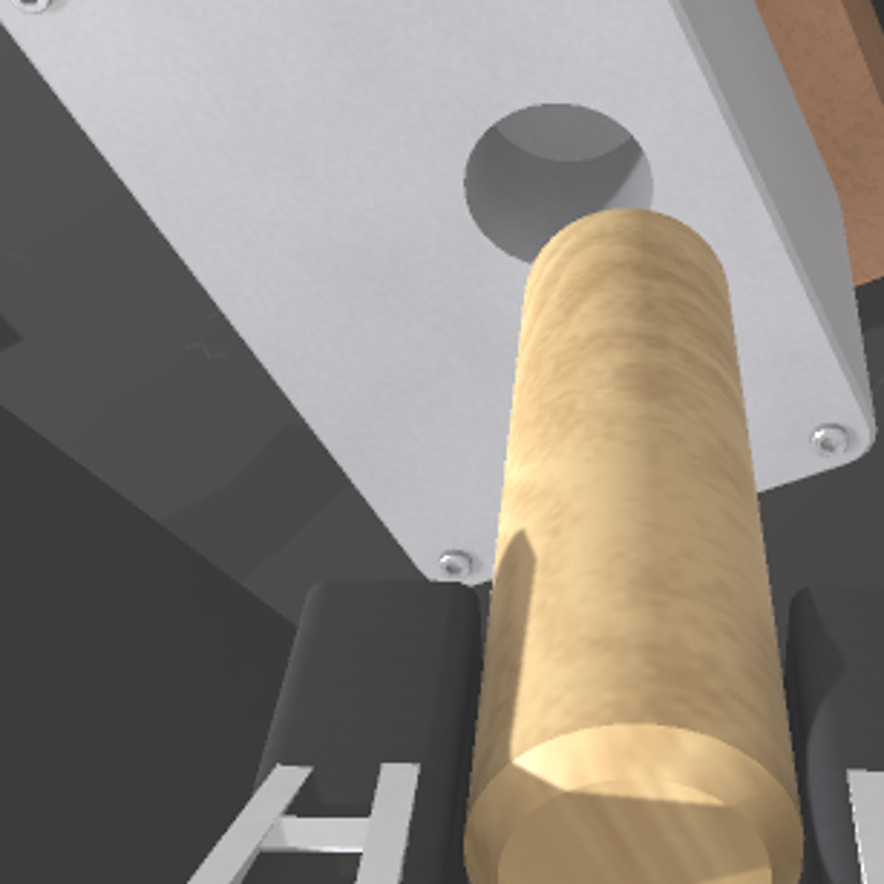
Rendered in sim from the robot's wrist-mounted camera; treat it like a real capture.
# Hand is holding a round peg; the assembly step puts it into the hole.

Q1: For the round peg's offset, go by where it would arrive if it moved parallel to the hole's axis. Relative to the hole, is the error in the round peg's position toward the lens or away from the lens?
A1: Toward the lens
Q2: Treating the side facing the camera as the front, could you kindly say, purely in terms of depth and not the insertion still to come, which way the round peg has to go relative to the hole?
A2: Toward the back
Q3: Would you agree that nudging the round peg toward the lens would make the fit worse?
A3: Yes
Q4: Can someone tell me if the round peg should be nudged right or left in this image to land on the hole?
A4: It should be nudged left.
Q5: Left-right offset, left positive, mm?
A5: -7.2 mm
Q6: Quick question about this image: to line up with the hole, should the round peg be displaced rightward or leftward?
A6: It should be displaced leftward.
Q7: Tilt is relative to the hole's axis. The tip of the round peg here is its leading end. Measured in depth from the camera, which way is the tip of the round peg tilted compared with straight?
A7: Away from the camera
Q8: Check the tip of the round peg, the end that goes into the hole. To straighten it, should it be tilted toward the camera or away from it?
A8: Toward the camera
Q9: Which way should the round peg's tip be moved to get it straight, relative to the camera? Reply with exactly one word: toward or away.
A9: toward
